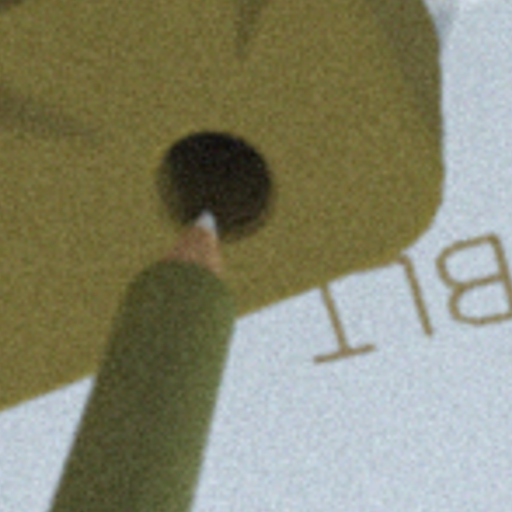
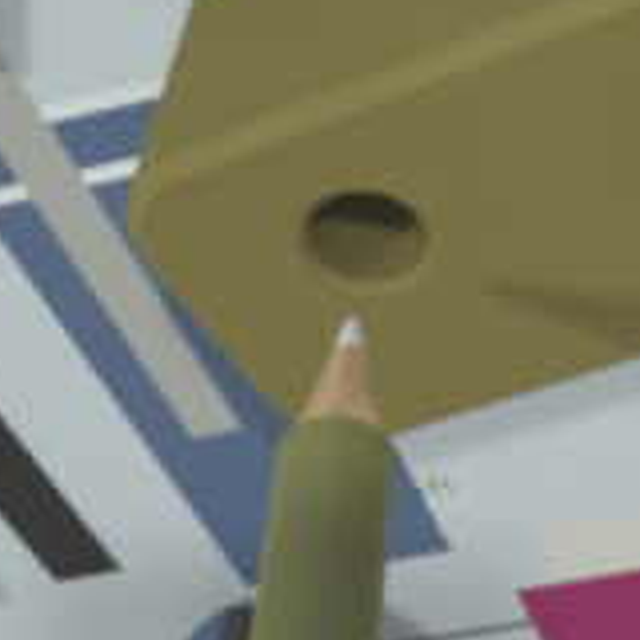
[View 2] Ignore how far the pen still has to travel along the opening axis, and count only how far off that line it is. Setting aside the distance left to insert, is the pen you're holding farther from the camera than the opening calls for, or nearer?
Farther
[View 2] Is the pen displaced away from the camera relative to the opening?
Yes
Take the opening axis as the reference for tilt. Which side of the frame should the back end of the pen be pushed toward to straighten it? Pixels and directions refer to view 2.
Left
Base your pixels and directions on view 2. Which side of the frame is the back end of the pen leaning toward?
Right
